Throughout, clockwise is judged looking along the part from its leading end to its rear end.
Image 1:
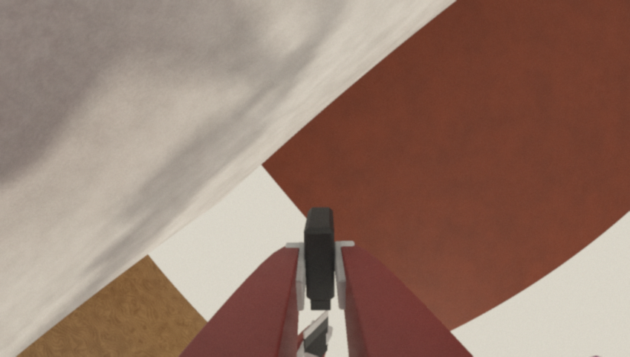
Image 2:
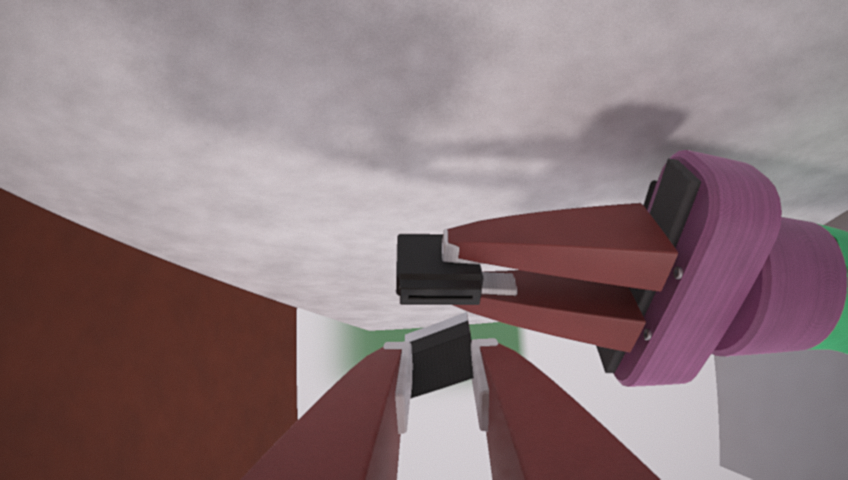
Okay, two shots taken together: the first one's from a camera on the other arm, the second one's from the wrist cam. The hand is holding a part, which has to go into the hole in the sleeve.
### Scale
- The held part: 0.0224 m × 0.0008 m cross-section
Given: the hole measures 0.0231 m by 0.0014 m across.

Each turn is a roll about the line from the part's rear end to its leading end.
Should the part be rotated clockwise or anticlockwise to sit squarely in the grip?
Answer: Anticlockwise
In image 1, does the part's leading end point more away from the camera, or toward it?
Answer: Toward
